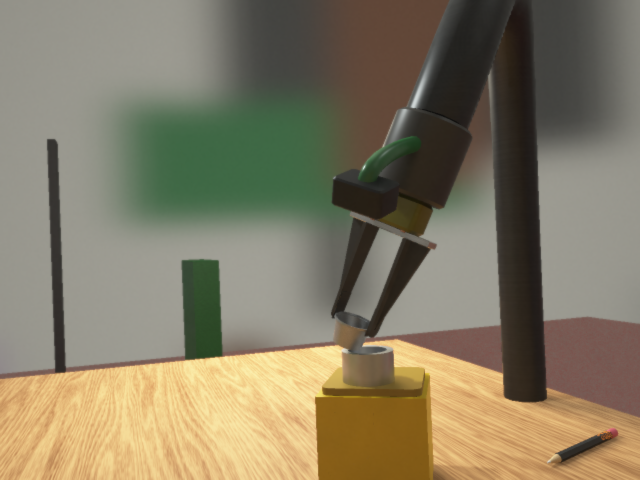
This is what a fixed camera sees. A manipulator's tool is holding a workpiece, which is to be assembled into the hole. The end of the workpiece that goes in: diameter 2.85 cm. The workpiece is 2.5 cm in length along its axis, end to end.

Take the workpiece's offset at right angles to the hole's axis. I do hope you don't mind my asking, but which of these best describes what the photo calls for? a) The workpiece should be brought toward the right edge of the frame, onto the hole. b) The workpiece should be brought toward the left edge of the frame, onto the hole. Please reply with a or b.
a
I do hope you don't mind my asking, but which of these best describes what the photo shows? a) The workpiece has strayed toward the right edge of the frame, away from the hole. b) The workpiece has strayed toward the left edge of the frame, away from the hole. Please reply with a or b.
b
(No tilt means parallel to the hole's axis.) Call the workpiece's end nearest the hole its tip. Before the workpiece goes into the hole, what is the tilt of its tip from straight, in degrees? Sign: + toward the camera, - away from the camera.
-12.4°
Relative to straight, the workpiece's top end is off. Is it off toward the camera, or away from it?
toward
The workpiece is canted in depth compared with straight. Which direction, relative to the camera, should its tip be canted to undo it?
Toward the camera
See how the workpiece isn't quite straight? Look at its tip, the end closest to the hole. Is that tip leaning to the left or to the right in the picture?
Left
